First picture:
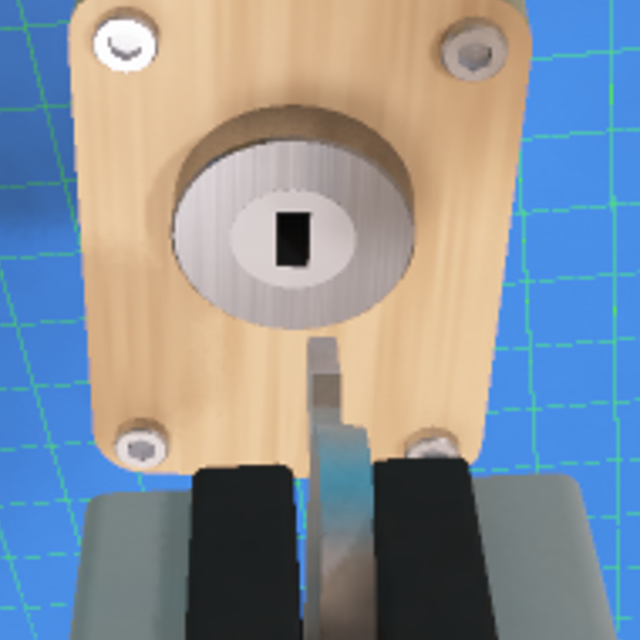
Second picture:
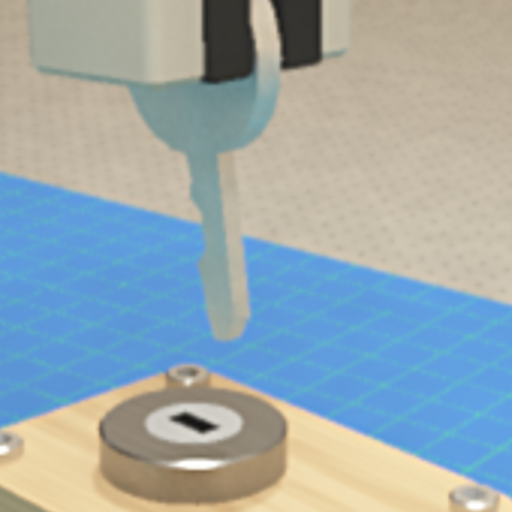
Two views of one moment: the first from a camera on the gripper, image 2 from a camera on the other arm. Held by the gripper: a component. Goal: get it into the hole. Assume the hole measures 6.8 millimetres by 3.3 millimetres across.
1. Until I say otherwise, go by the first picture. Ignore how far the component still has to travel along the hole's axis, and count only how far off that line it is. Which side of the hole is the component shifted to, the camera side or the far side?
The far side, 3.2 mm.

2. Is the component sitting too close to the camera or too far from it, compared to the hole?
Too far

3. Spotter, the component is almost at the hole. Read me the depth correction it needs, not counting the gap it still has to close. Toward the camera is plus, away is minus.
+3.2 mm

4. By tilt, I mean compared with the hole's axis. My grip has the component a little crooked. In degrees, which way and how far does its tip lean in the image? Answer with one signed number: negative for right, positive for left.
2°

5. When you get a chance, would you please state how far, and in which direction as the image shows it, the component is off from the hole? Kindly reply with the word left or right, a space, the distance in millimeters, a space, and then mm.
right 2.8 mm

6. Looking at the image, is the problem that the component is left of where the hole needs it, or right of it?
It's right of it.

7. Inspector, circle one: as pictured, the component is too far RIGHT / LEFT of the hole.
Right

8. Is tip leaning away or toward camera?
away
